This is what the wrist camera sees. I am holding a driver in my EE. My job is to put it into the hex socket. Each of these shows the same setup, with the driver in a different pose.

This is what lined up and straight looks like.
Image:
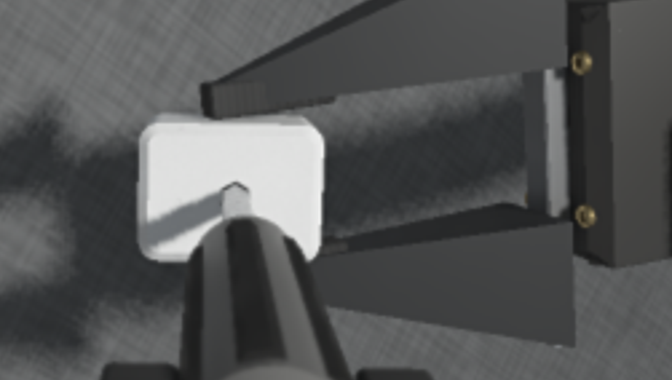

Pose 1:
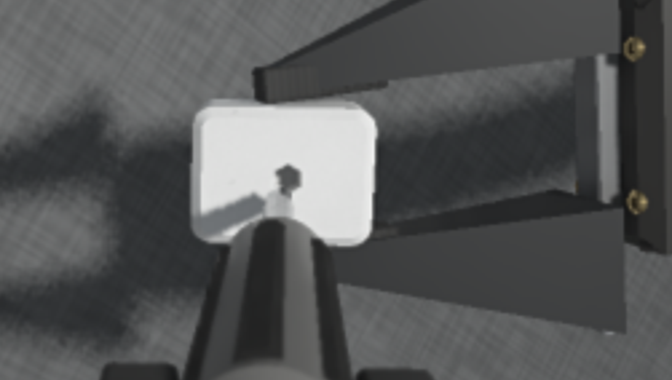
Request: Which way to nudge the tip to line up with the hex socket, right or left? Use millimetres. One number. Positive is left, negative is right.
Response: -1.7
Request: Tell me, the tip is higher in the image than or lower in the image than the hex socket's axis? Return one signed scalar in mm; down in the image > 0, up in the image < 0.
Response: 3.2
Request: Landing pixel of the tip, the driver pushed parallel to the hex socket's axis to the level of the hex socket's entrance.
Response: [278, 194]

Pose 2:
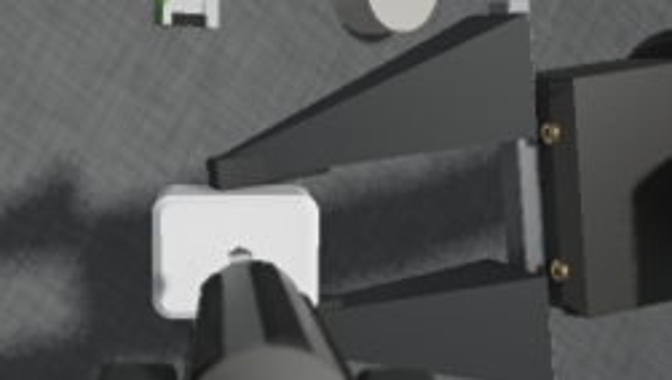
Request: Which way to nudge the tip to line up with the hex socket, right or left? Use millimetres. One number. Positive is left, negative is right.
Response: -0.1
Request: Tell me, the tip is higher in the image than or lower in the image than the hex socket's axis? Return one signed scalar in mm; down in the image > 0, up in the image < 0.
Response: -3.3
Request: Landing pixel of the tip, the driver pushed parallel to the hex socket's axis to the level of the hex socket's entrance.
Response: [239, 245]

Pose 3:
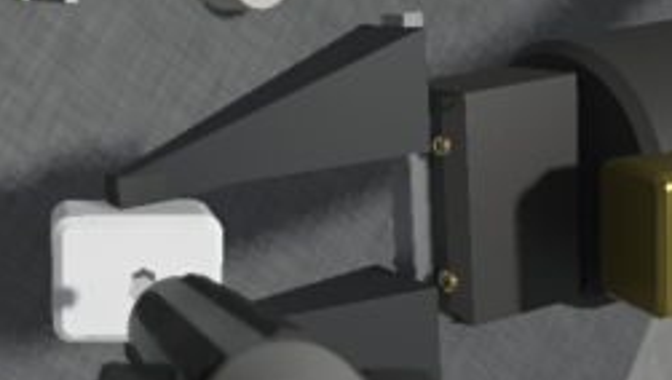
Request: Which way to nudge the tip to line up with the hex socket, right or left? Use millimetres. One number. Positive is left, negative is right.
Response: -2.2
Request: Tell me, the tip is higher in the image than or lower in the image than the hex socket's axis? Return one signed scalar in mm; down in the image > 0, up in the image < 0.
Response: -3.5
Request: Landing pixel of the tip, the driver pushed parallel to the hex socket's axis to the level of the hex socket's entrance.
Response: [132, 266]
